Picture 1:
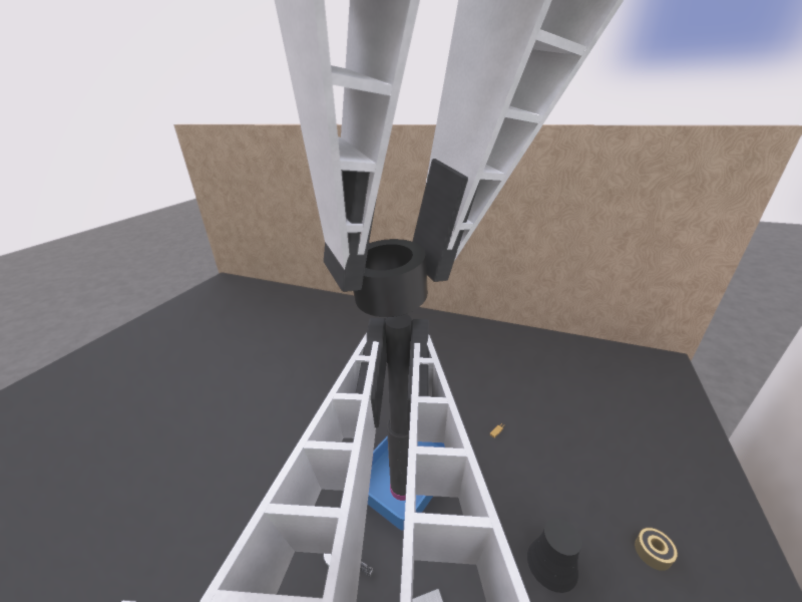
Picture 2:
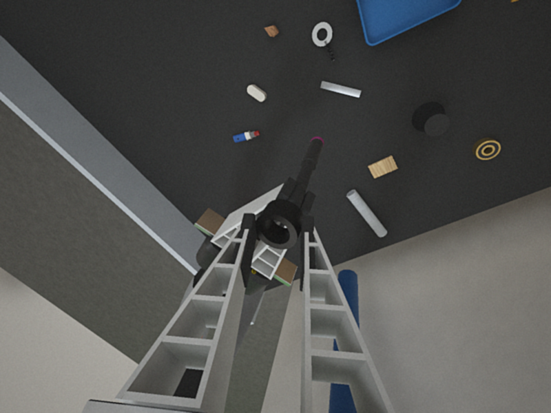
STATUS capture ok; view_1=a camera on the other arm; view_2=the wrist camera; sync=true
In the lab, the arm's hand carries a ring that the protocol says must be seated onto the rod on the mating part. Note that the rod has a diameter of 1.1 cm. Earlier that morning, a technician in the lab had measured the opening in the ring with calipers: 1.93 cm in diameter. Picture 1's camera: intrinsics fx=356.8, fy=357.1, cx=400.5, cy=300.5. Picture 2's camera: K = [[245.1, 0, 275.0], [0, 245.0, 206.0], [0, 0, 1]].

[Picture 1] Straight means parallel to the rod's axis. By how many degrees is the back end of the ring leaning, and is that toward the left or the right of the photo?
5°, toward the left.
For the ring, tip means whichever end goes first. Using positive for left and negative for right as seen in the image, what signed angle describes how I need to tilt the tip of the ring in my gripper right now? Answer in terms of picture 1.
5°
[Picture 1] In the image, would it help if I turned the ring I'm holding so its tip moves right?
No
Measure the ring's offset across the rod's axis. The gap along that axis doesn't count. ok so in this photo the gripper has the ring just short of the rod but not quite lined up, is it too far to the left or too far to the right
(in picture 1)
too far to the left
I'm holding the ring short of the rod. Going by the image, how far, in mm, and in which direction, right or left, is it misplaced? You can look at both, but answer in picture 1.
2.5 mm, left
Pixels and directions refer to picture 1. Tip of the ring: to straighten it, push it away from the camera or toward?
Toward
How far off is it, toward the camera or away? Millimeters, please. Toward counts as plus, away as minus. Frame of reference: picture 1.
+1.2 mm
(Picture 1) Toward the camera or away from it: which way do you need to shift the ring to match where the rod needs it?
Away
